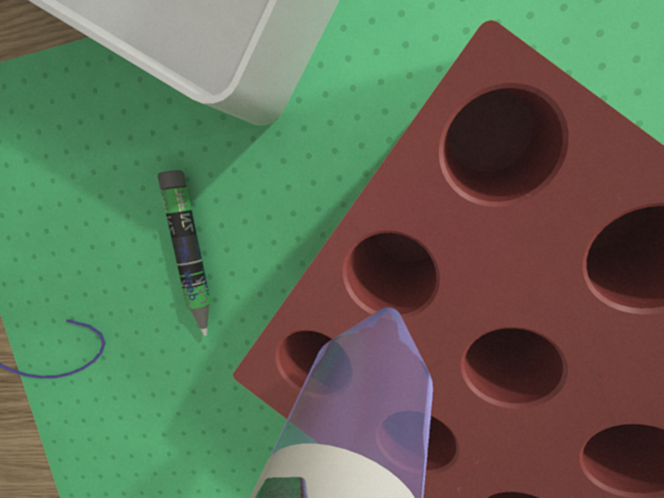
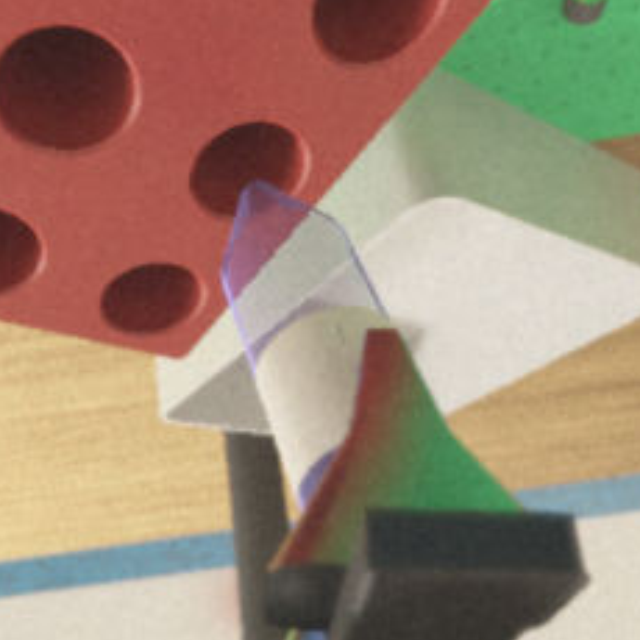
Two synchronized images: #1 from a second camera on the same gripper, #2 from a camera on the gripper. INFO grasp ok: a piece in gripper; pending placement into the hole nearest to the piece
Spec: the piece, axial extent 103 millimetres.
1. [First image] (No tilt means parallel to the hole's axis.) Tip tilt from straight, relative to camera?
5° toward the camera.
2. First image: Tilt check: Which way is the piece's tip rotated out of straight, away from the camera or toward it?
The tip is rotated 5° toward the camera.
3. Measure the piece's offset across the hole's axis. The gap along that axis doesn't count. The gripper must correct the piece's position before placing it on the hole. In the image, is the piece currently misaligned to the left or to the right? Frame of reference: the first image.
To the right
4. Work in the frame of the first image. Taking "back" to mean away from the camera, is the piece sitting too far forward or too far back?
too far back
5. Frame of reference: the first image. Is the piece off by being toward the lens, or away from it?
Away from the lens, 5 mm.
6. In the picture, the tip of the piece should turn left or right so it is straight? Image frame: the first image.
right
